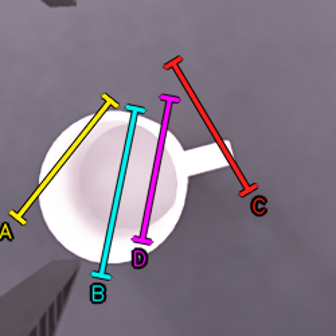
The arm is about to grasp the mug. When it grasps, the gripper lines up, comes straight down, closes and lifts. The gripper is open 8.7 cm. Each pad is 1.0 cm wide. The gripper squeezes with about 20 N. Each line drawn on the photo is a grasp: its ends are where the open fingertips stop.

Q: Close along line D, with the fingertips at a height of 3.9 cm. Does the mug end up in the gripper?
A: No
